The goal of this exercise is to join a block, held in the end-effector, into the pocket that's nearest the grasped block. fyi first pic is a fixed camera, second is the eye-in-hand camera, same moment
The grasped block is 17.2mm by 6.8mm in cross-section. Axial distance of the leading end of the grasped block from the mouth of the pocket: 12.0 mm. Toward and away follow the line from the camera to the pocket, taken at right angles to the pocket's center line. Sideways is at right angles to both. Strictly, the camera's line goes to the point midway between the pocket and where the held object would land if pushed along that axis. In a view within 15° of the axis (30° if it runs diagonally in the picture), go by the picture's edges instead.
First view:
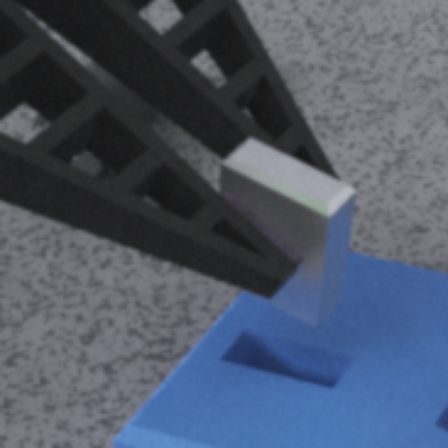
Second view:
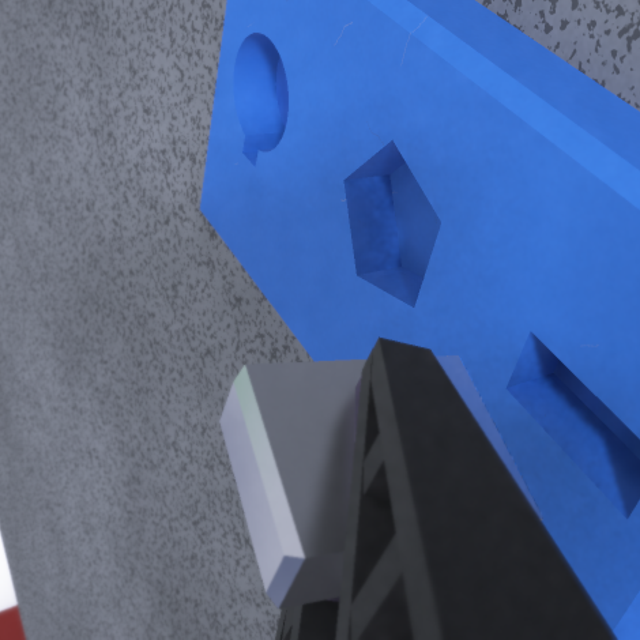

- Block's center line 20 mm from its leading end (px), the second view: (274, 478)
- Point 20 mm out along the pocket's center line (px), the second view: (412, 485)
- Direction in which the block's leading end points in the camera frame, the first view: [-0.10, 0.63, 0.77]

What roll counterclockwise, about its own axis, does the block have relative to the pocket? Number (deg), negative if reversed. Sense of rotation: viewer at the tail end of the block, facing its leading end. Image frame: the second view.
-7
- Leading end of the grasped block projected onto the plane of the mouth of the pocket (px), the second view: (582, 418)
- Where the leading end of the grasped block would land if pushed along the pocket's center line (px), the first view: (283, 361)
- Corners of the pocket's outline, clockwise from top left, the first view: (244, 329), (357, 357), (333, 388), (219, 359)
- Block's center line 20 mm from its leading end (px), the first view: (287, 182)
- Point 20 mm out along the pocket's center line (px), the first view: (278, 241)
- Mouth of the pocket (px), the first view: (288, 358)
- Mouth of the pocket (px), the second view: (577, 421)

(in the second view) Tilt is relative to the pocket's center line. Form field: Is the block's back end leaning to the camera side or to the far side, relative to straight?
The back end leans 2° to the far side.

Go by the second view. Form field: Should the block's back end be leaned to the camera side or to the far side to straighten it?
The back end should be leaned 2° to the camera side.

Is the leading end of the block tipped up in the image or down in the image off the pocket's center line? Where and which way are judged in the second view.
Down

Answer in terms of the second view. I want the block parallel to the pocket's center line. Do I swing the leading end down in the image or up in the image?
Up
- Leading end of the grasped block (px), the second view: (490, 454)

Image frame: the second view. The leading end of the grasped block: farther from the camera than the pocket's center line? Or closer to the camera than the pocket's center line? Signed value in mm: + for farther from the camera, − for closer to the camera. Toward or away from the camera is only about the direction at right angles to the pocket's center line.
-0.9
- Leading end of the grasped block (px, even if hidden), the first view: (277, 292)

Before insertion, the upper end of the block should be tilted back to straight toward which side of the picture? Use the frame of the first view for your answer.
Left

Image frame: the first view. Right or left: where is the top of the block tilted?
right

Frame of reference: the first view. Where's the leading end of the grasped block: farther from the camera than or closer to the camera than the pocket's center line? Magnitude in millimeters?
Closer, 0.6 mm
